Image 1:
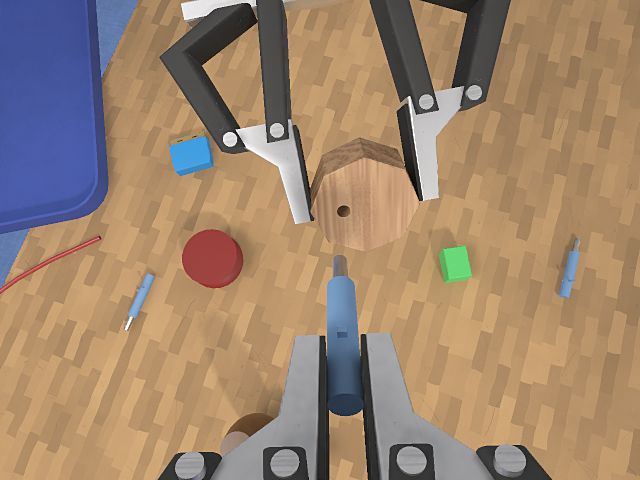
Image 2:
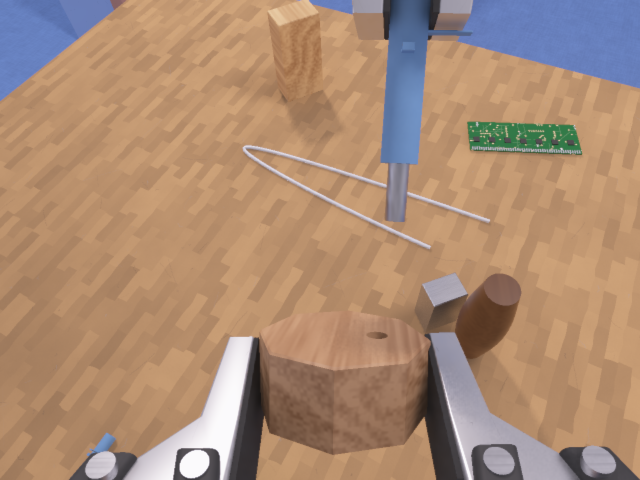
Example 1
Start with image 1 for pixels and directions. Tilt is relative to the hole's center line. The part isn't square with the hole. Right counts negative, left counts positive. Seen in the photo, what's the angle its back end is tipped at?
2°
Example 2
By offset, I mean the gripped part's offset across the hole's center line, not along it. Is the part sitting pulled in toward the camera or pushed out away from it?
Pushed out away from the camera, 1.6 mm.
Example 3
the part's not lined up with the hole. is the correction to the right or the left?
to the right
